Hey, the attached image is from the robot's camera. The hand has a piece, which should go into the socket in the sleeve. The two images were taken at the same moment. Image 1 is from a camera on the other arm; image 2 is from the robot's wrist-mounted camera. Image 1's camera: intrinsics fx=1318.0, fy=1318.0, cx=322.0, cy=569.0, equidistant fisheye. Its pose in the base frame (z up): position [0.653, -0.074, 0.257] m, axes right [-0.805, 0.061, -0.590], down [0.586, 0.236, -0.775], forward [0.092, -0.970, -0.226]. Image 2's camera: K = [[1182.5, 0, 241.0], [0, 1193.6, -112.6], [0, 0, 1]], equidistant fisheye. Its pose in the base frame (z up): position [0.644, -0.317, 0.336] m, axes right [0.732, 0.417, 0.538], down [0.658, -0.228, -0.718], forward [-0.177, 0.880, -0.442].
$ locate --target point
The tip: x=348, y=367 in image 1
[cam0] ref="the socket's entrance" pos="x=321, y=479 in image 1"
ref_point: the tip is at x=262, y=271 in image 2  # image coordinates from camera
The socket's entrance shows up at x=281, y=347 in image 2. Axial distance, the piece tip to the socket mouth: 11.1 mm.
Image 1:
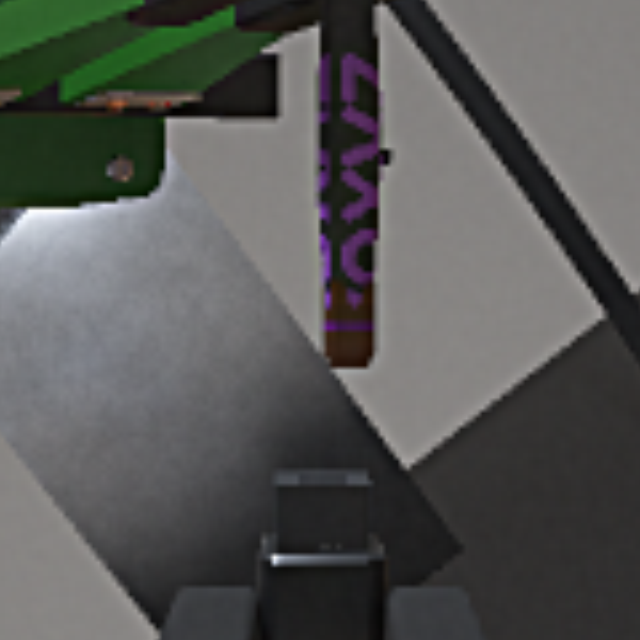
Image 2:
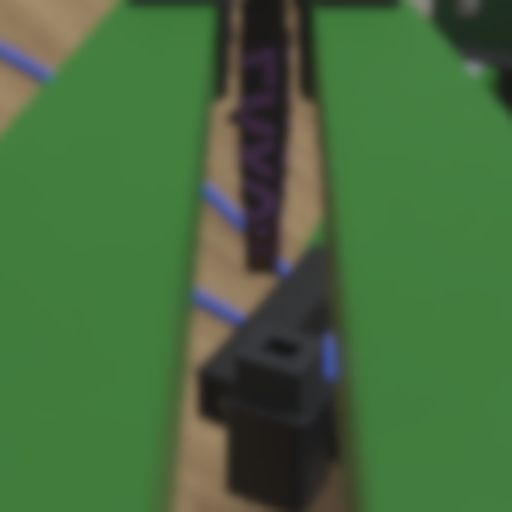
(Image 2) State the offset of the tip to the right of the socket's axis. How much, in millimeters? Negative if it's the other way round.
-3
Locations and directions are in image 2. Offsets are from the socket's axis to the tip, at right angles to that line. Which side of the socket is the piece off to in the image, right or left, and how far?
Left, 3 mm
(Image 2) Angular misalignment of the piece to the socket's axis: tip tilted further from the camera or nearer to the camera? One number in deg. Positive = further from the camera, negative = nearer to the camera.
0.0
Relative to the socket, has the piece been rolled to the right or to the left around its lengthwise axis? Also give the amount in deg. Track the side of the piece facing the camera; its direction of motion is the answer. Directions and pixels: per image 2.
Can't tell exactly from this view: somewhere between 22.0 degrees left and 33.0 degrees right. I'd look again from closer, or from another side.
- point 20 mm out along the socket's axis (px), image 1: x=321, y=277
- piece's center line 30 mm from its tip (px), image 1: x=349, y=63
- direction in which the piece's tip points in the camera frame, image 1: [0.00, 0.97, 0.24]
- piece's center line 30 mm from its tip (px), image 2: x=264, y=45
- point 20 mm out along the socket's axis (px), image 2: x=283, y=212
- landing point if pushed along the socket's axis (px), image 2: x=261, y=343
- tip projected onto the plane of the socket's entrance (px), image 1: x=348, y=478
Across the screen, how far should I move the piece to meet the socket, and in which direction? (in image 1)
3 mm to the left
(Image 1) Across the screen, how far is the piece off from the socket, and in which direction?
3 mm to the right
